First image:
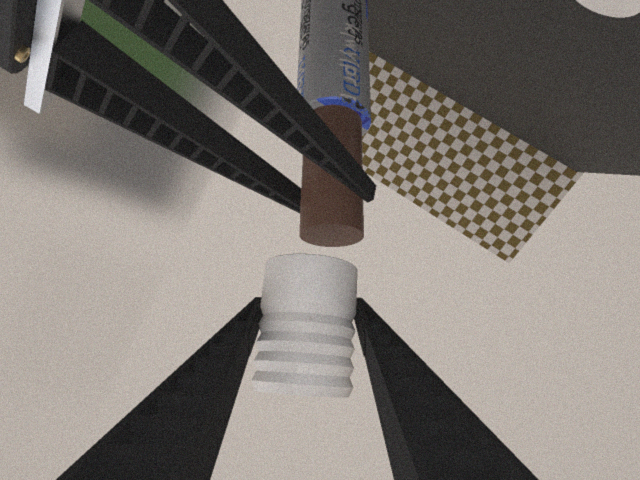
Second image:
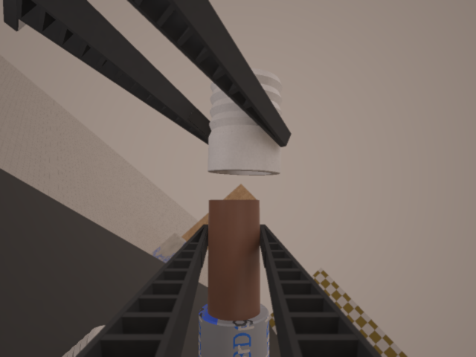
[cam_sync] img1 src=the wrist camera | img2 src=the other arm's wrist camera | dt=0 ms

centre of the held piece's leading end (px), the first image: x=311, y=267
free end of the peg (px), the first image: x=331, y=236
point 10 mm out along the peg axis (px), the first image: x=331, y=261
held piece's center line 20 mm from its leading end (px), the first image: x=307, y=323
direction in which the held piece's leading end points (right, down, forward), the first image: [0.07, -0.94, 0.34]
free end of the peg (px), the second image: x=234, y=200
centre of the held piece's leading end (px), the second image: x=243, y=173
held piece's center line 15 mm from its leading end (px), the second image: x=244, y=140
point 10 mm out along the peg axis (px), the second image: x=234, y=179
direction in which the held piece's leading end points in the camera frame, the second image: [-0.03, 1.00, -0.05]
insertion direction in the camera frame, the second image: [0.00, 1.00, -0.09]
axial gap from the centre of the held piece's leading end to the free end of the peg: 12 mm
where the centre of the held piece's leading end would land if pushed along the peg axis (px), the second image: x=243, y=199
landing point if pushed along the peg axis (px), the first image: x=312, y=236
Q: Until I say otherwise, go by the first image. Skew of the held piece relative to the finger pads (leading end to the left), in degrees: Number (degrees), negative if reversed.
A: -3.8
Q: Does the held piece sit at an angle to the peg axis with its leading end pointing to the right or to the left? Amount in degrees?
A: 2.8 degrees right
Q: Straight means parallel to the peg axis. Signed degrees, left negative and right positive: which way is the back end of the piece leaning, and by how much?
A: -2.8°
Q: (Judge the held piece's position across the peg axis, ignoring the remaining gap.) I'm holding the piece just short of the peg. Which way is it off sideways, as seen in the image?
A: Left.
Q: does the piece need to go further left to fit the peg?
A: no
